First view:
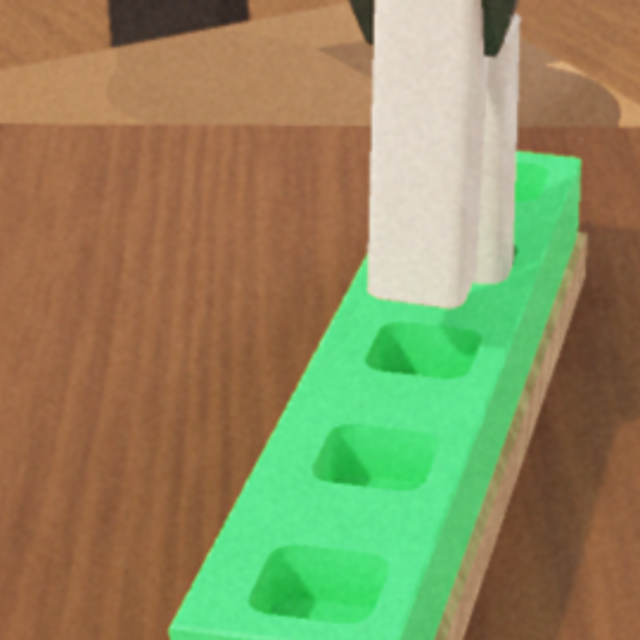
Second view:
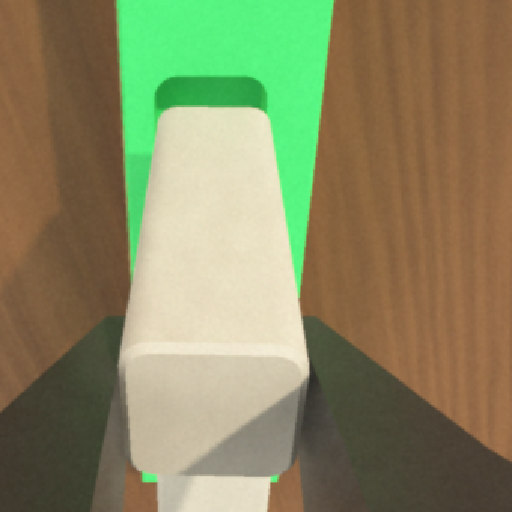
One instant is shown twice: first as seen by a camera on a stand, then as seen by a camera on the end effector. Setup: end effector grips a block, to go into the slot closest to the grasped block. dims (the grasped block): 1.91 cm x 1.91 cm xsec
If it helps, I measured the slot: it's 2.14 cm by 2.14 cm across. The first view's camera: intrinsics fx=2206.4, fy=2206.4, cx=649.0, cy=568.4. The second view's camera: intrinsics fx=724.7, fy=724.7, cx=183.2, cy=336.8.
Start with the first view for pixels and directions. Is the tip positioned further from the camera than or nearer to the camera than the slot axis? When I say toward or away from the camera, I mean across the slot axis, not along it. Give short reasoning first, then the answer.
The first view: tip at [422, 284], slot at [424, 349]
The second view: tip at [212, 159], slot at [209, 132]
Let g be the gap along the axis, d the offset away from the first view's camera, and s the offset to the right in the first view
s ≈ -0.3 mm
In the first view it looks 12.9 mm out along the axis: 0.88 g + 0.48 d = 12.9
In the second view it looks 4.6 mm out along the axis: 0.37 g + 0.92 d + 0.11 s = 4.6
Solving: g = 15.3 mm, d = -1.1 mm
So: nearer
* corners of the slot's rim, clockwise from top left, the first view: [383, 319], [486, 331], [465, 381], [359, 369]
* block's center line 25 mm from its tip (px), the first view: [427, 167]
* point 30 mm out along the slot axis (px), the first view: [424, 214]
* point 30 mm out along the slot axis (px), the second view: [215, 204]
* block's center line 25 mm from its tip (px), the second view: [212, 229]
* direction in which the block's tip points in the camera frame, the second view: [0.03, -0.61, 0.79]
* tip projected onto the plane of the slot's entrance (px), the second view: [210, 126]
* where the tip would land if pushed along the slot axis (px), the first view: [422, 352]
